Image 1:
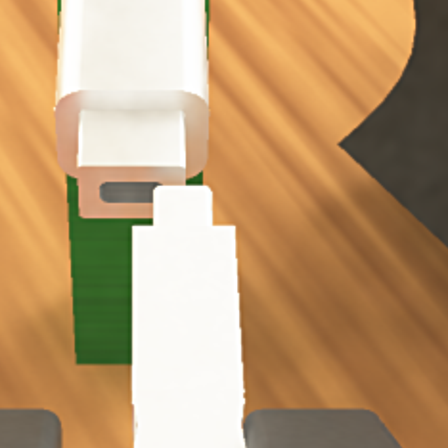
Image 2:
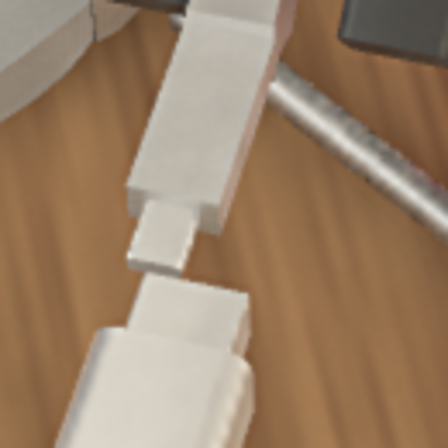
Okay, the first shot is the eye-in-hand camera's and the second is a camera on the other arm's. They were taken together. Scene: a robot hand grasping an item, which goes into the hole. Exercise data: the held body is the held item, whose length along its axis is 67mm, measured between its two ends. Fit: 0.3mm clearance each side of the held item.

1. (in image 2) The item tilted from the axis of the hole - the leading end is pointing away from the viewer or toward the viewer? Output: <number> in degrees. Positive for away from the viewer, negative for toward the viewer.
0
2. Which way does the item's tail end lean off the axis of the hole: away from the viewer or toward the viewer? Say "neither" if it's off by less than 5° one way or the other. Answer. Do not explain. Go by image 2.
neither
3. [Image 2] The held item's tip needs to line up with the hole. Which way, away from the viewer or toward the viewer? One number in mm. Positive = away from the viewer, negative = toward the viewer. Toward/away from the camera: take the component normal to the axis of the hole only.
0.4
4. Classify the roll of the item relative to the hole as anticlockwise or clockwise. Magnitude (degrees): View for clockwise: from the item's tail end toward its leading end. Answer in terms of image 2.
0°
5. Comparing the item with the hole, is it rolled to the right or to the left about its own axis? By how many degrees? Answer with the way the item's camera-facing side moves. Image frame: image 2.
0°
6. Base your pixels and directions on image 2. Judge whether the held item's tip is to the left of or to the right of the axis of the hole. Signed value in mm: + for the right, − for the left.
-4.1
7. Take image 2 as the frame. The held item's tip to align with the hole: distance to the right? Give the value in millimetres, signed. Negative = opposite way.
4.1
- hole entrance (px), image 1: (131,192)
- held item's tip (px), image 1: (182,193)
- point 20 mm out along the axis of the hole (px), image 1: (129,388)
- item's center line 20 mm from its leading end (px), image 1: (186,393)
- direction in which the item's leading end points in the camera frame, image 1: [0.00, -0.76, 0.65]
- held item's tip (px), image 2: (153,268)
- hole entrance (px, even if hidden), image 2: (197,304)
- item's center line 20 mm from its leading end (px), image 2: (221,71)
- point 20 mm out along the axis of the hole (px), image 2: (264,105)
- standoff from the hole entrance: 1.5 mm
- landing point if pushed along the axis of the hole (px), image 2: (148,283)
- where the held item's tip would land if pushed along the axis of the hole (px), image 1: (181,180)
